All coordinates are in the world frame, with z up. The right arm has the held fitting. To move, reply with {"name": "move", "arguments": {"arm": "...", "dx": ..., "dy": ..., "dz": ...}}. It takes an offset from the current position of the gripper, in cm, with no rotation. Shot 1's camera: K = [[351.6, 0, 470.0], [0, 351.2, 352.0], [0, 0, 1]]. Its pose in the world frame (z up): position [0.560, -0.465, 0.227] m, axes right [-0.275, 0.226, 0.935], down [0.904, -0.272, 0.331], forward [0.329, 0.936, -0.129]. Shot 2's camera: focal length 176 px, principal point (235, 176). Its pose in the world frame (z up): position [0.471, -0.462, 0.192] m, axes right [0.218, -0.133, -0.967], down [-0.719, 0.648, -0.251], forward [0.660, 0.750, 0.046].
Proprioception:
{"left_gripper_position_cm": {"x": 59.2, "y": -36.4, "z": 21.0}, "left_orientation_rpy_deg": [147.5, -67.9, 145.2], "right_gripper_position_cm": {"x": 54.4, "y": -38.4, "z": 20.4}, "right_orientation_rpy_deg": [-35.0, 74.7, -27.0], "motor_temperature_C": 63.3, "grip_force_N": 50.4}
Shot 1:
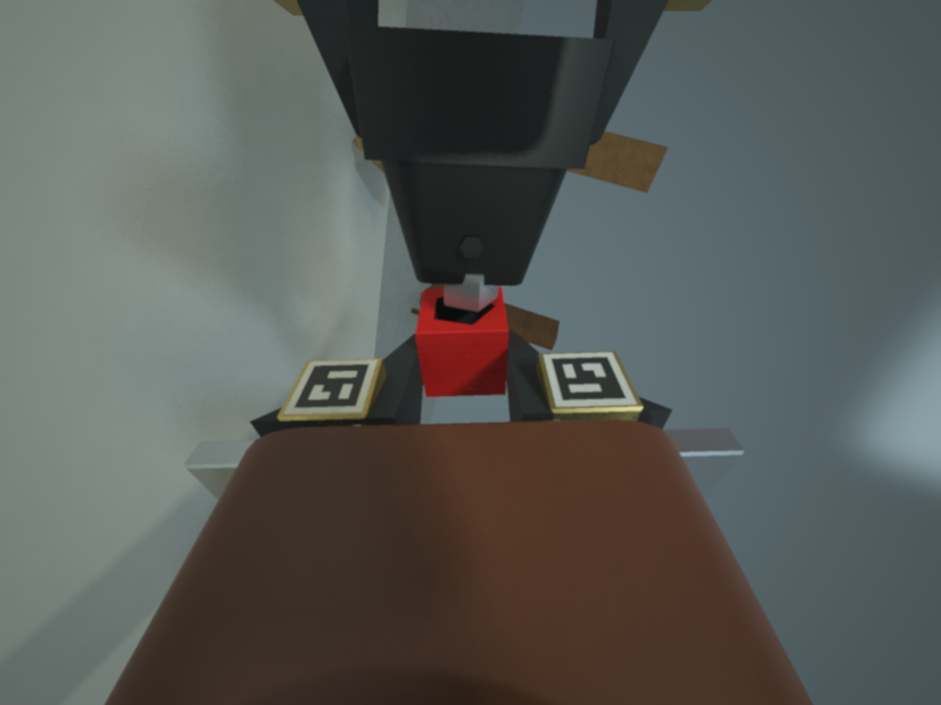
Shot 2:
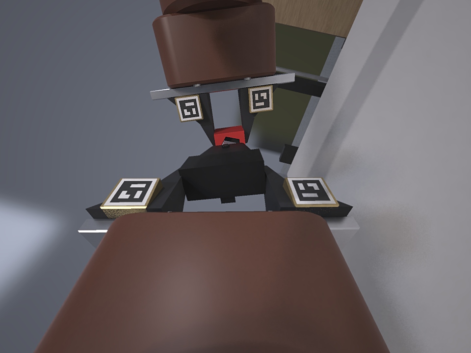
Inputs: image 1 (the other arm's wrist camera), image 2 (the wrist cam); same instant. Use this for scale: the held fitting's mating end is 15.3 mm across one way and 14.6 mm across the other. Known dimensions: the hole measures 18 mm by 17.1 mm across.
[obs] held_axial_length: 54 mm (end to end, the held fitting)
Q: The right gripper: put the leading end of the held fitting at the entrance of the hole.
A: {"name": "move", "arguments": {"arm": "right", "dx": 0.3, "dy": 0.0, "dz": -0.1}}
